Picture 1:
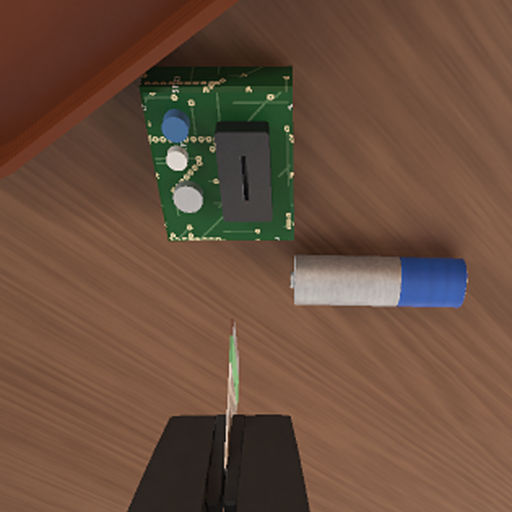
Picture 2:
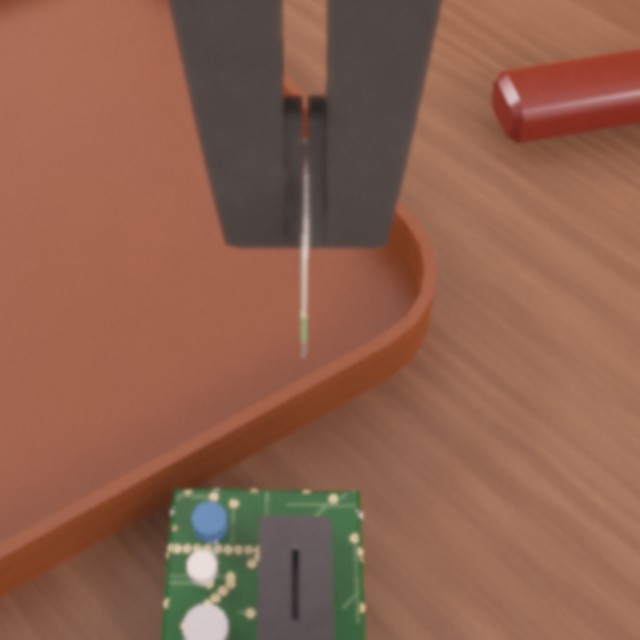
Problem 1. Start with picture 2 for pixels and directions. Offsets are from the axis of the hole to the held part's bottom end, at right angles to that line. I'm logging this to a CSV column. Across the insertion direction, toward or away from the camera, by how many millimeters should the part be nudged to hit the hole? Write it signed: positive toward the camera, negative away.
9.2
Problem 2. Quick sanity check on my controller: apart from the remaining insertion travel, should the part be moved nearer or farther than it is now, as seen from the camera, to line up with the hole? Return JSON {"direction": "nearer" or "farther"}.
{"direction": "nearer"}
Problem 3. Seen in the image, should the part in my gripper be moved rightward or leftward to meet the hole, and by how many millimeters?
Leftward, 1.8 mm
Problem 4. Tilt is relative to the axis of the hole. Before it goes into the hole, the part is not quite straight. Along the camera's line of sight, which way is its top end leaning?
Toward the camera
